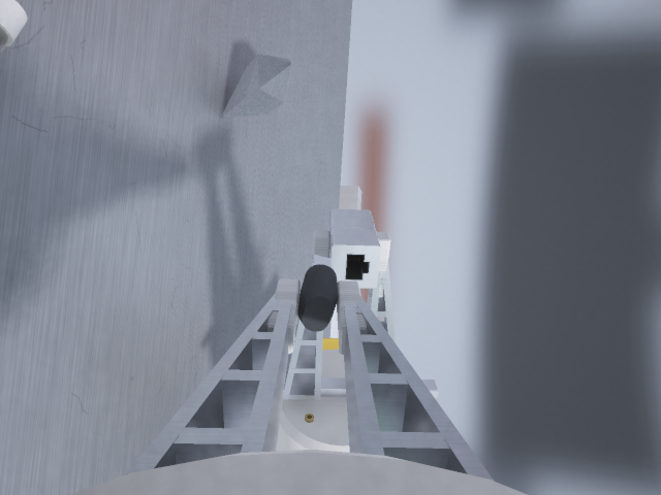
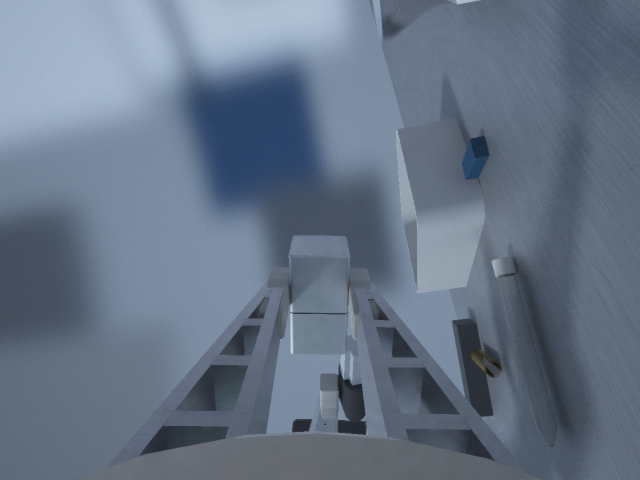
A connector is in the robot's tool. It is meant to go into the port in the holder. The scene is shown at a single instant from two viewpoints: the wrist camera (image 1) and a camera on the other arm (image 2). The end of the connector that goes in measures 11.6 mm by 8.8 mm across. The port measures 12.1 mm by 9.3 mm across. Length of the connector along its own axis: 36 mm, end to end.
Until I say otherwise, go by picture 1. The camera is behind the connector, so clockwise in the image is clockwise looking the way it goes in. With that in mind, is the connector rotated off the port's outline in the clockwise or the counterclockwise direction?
It's rotated off in the clockwise direction.
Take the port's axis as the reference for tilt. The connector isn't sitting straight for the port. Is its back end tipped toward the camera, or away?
Toward
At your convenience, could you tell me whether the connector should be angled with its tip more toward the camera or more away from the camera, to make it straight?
Toward
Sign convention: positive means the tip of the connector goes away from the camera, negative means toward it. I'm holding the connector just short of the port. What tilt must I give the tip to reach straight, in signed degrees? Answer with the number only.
-9
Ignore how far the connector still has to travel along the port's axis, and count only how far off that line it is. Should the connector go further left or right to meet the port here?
right
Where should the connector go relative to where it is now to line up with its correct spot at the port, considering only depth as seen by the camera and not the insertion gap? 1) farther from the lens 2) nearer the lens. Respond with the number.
1
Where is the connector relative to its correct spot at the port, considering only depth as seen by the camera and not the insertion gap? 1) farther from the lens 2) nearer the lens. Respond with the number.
2
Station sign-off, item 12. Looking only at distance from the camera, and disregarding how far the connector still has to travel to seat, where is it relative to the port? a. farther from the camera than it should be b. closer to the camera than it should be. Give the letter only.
b
